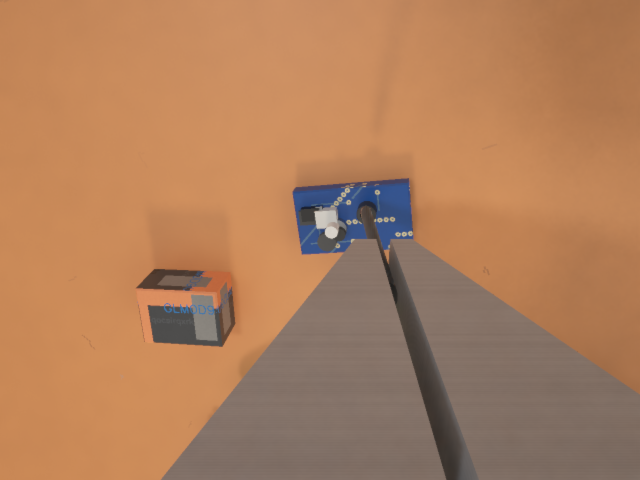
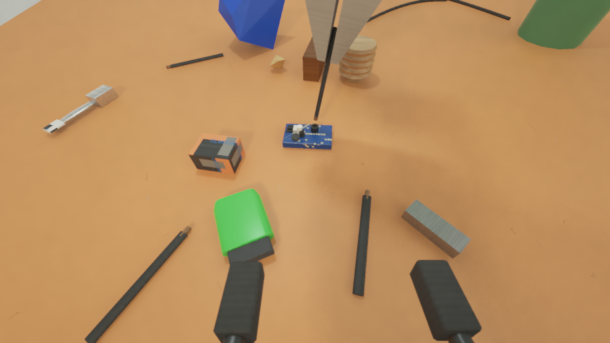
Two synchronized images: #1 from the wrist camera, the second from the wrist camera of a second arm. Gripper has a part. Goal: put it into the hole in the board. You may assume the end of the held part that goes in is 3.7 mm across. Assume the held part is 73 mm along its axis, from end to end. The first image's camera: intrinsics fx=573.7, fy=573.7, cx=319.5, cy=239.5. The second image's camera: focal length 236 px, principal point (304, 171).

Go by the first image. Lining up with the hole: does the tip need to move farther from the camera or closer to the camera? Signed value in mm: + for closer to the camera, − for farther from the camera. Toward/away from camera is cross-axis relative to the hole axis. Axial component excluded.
-3.1
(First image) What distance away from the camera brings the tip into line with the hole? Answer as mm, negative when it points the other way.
3.1
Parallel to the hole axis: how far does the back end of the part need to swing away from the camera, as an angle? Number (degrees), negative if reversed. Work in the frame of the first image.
6
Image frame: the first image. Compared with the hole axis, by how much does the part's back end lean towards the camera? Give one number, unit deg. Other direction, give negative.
6
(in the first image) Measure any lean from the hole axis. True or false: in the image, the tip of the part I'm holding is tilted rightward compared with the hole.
False
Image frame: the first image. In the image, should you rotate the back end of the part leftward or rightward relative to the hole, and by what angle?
Leftward, 8°
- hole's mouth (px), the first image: (366, 215)
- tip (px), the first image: (365, 211)
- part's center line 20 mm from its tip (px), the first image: (370, 228)
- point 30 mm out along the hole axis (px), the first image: (358, 248)
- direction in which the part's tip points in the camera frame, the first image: [0.00, -0.31, 0.95]
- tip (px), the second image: (315, 119)
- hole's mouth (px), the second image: (314, 125)
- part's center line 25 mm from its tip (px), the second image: (321, 94)
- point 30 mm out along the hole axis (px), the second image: (315, 96)
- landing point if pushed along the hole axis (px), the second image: (315, 123)
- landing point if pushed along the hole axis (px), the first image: (366, 207)
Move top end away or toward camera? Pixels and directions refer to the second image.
toward
